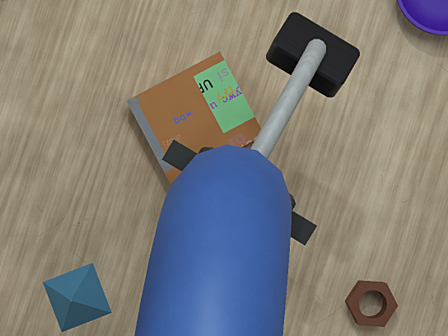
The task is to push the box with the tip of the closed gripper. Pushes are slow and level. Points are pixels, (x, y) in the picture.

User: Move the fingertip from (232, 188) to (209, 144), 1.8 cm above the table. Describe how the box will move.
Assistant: It slides along with almost no turn.
